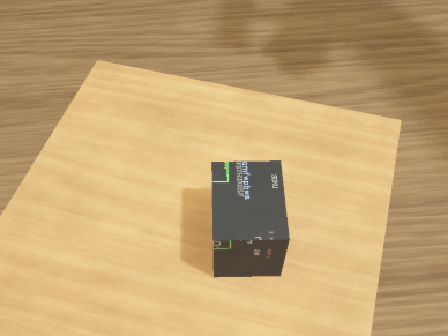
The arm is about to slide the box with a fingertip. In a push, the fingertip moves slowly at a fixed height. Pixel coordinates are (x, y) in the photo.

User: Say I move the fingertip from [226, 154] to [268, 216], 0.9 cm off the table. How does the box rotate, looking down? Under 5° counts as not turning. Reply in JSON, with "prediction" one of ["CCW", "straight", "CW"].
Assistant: {"prediction": "CW"}
